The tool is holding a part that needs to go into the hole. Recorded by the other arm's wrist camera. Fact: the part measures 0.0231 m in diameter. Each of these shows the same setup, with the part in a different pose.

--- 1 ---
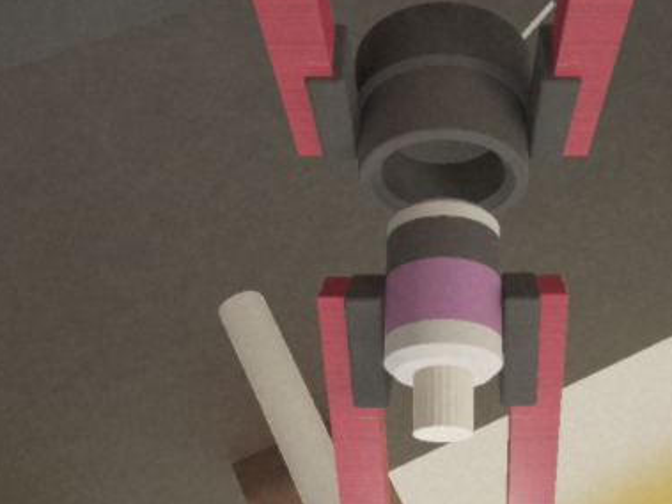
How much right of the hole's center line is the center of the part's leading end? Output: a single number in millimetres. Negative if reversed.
0.0
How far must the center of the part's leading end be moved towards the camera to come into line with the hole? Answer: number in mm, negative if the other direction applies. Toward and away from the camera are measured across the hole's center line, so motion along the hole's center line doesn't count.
0.0
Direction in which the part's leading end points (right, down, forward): [0.00, -0.96, 0.29]
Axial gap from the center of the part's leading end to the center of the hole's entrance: 9.3 mm

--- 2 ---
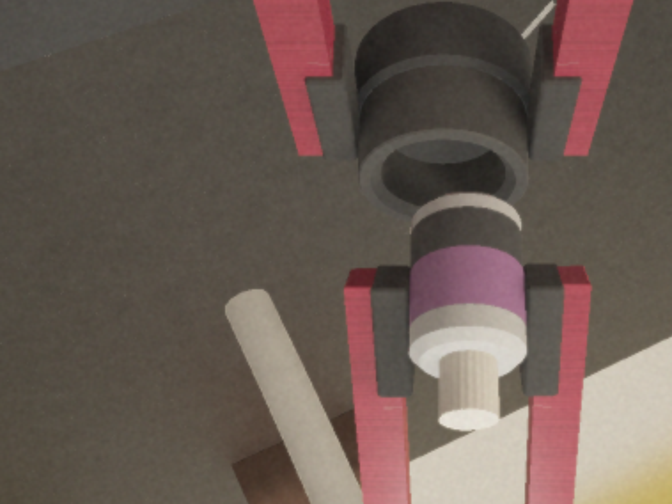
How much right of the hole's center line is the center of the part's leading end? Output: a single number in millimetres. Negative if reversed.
4.7
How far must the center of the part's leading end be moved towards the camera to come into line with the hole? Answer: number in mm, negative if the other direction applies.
2.8
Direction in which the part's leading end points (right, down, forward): [0.00, -0.93, 0.36]
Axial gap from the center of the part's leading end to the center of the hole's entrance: 6.8 mm
